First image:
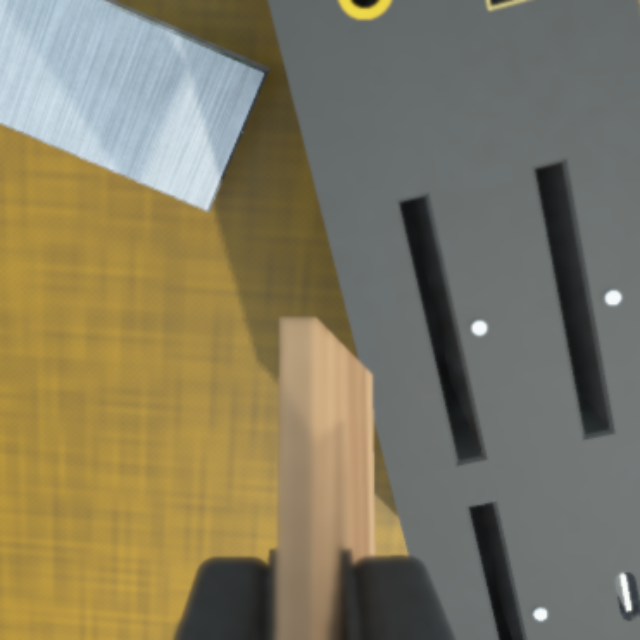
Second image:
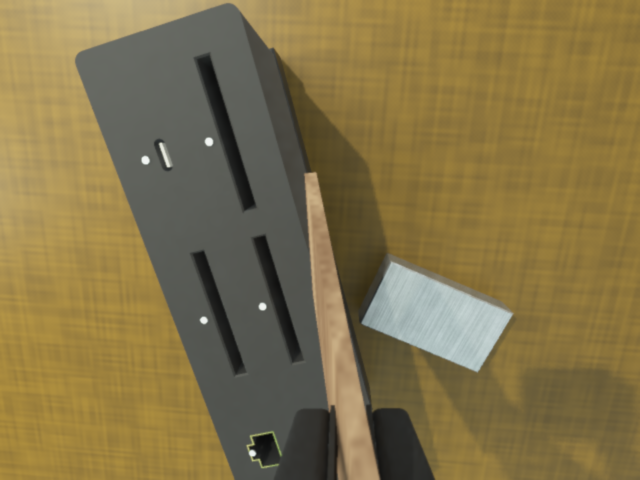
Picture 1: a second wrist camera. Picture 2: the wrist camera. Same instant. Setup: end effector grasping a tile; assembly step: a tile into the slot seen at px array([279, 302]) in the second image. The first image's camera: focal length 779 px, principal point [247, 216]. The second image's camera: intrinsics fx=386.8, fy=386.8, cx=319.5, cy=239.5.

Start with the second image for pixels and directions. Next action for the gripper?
Tilt the tile's tail end 18 deg left and 24 deg towards the camera, pivoting on its tip. Roll it 12 deg counterclockwise, as seen from its tail end. Shift the tile 3.3 mm left and 24.7 mm away from the camera. Then push it straight in.
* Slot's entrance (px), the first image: [442, 335]
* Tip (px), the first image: [366, 524]
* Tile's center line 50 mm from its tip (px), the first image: [318, 603]
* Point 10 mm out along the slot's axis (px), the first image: [457, 364]
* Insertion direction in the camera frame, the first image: [0.05, -0.24, 0.97]
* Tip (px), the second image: [314, 240]
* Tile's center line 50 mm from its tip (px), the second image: [349, 460]
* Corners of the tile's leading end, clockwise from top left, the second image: [304, 173], [316, 172], [321, 291], [312, 292]
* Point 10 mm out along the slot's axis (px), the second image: [273, 317]
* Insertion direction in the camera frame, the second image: [0.05, -0.24, 0.97]
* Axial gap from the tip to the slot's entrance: 13.0 mm
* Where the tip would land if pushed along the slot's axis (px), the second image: [317, 229]
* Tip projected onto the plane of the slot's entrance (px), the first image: [358, 471]
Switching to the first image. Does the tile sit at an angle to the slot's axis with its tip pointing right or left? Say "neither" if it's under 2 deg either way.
neither
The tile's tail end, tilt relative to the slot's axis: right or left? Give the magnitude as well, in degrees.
Left, 1 deg
